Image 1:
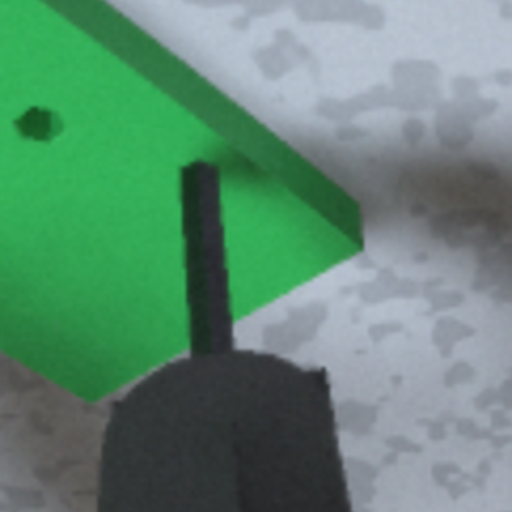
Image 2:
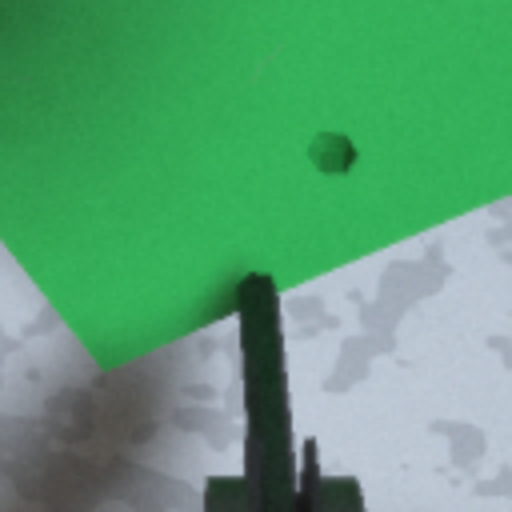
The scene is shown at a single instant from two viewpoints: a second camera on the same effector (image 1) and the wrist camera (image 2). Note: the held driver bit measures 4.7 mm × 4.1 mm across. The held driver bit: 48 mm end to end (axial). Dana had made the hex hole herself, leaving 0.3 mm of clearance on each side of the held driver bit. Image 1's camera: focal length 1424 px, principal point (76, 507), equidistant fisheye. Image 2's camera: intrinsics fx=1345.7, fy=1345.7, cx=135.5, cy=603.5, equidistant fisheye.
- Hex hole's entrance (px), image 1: (40, 127)
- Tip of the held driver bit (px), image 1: (198, 175)
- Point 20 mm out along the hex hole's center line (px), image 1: (26, 271)
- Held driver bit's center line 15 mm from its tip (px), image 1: (206, 267)
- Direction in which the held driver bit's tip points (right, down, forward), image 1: [0.01, -0.77, 0.64]
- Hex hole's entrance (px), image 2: (331, 155)
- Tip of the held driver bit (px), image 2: (257, 286)
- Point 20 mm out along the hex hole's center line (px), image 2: (322, 247)
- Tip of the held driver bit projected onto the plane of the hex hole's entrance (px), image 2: (259, 272)
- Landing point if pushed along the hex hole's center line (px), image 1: (198, 154)

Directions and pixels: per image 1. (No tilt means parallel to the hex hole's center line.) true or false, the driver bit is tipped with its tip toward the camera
false

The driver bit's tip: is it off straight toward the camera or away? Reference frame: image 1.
Away, by 9.2°.

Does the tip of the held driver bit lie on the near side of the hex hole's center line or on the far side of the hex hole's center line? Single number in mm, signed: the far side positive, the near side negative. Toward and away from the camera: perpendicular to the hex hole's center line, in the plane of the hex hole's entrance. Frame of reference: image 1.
+2.9

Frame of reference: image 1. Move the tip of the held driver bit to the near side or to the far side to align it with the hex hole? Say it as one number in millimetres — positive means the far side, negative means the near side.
-2.9

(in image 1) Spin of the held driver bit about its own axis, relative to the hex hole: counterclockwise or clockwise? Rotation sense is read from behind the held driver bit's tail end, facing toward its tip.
Clockwise

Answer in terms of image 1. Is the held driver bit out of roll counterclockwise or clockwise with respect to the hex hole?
Clockwise

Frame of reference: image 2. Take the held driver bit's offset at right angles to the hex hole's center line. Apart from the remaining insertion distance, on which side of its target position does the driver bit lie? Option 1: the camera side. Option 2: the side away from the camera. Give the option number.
2

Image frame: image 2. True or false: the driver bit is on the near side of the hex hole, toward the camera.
False
